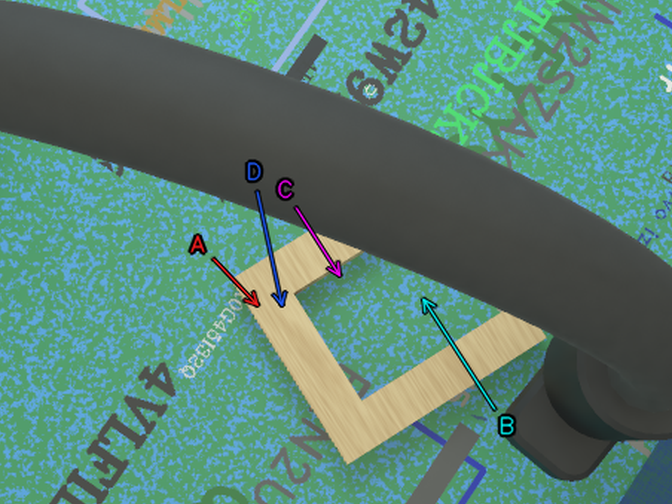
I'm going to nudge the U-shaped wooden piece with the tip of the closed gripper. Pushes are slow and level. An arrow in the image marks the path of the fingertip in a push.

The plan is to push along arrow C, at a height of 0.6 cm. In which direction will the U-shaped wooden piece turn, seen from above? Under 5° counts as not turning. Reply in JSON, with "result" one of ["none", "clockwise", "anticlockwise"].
{"result": "none"}
